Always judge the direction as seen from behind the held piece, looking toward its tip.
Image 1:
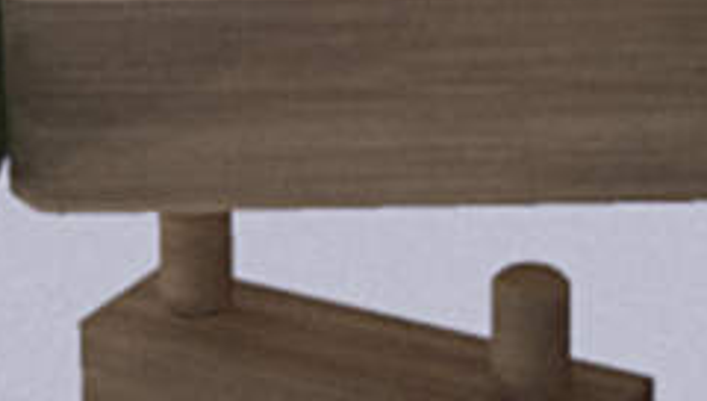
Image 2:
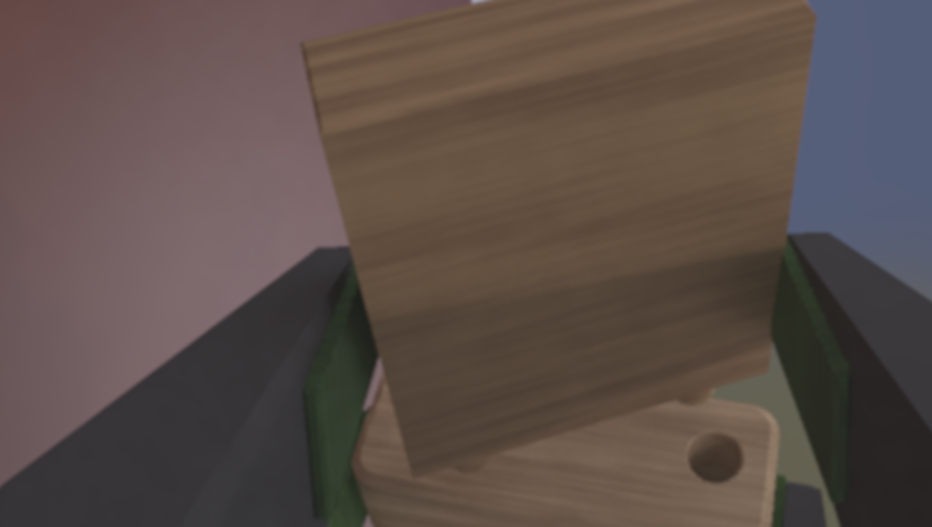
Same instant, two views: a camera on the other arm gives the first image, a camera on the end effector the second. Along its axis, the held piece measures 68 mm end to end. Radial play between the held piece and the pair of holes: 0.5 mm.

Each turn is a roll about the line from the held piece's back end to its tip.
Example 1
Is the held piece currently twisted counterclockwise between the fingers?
Yes
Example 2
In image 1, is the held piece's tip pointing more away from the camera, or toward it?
Toward
